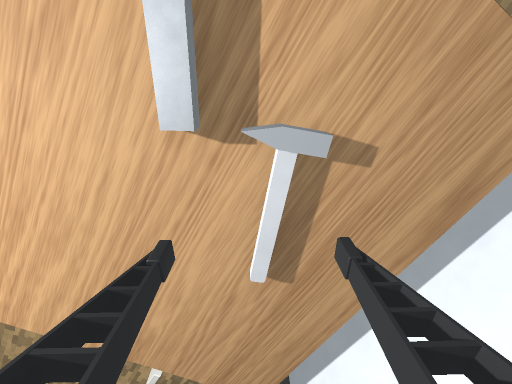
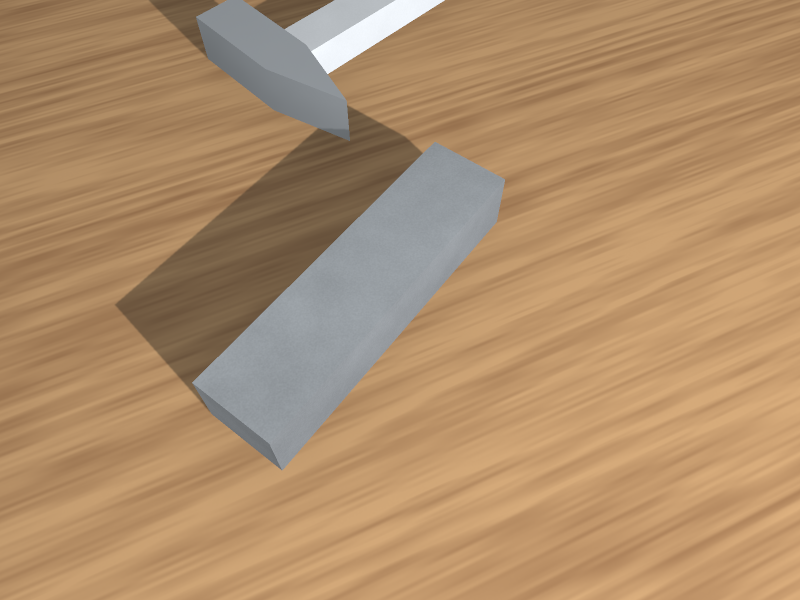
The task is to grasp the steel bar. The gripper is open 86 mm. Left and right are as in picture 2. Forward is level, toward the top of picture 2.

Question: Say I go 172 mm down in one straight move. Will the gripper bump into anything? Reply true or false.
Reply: true
